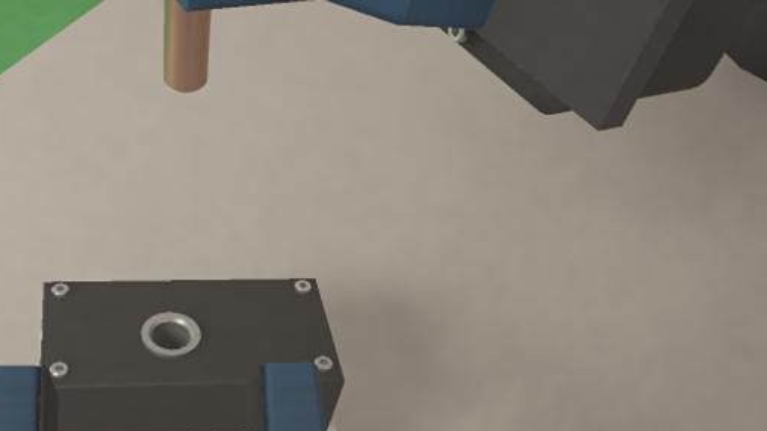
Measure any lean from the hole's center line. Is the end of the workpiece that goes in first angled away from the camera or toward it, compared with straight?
away

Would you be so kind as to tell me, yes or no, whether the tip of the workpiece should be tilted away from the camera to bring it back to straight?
No

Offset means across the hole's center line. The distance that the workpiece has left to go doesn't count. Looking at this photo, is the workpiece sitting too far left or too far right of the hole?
It's sitting too far left.
